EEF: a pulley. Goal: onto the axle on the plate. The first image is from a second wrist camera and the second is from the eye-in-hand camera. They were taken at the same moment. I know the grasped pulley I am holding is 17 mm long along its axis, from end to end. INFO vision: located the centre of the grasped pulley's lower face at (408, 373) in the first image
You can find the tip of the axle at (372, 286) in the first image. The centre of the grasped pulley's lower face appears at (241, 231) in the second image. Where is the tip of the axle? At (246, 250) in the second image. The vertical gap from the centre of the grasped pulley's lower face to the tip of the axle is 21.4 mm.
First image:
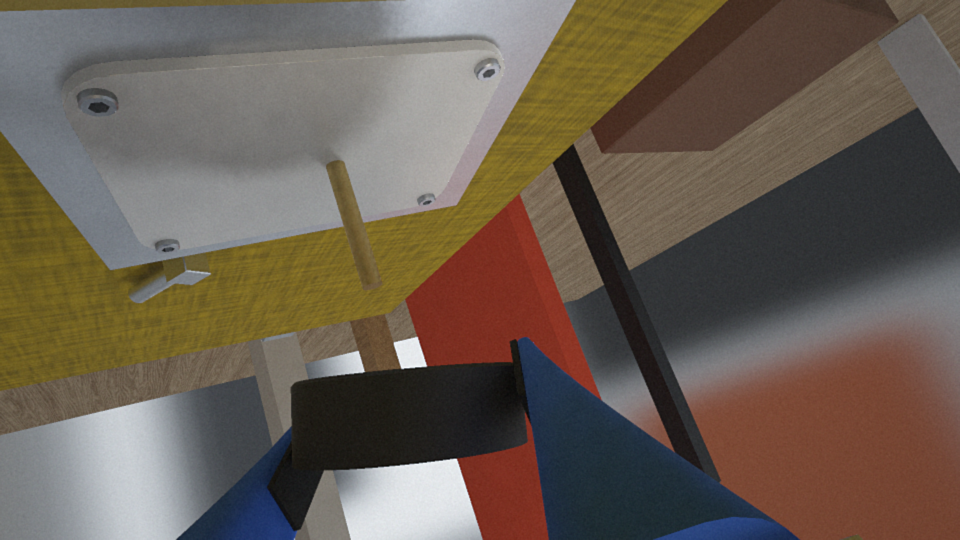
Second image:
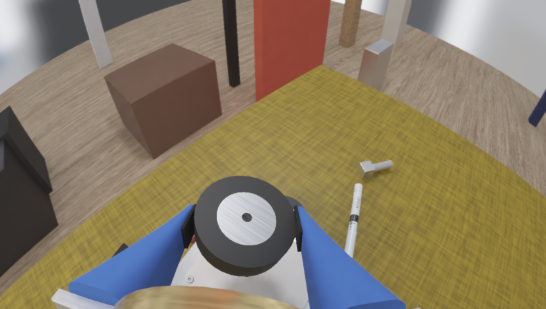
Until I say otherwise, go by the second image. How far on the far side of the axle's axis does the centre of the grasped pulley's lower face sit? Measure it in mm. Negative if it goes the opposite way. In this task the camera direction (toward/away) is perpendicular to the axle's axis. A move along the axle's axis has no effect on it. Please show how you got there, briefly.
The second image: leading end at (241, 231), axle at (246, 250)
The first image: leading end at (408, 373), axle at (372, 286)
Let g be the gap along the axis, d the offset away from the second image's camera, and s the offset to the right in the second image
s ≈ -0.7 mm
In the second image it looks 10.1 mm out along the axis: 0.37 g + 0.93 d + 0.01 s = 10.1
In the first image it looks 21.0 mm out along the axis: 0.96 g + 0.24 d + 0.14 s = 21.0
Solving: g = 21.4 mm, d = 2.4 mm
Answer: 2.4
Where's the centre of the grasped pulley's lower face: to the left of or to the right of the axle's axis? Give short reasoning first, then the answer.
Leading end at (241, 231), axle at (246, 250)
Gap along the axis ≈ 21.4 mm
Pushed straight on, it lands at (244, 246)
Its miss has a component of 1.2 px to the left
Scale that way ≈ 1.67 px/mm
Offset = 1.2 / 1.67 = 0.7 mm
Answer: left
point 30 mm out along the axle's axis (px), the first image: (412, 413)
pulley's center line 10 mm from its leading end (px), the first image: (411, 419)
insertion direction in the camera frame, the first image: [-0.33, -0.91, 0.25]
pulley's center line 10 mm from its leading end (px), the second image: (244, 223)
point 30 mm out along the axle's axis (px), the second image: (242, 228)
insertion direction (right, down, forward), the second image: [-0.02, 0.67, 0.74]
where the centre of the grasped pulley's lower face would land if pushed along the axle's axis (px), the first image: (380, 285)
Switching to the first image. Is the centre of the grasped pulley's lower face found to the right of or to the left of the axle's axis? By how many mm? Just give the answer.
1.8 mm right
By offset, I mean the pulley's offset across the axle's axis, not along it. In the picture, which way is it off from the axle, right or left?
right
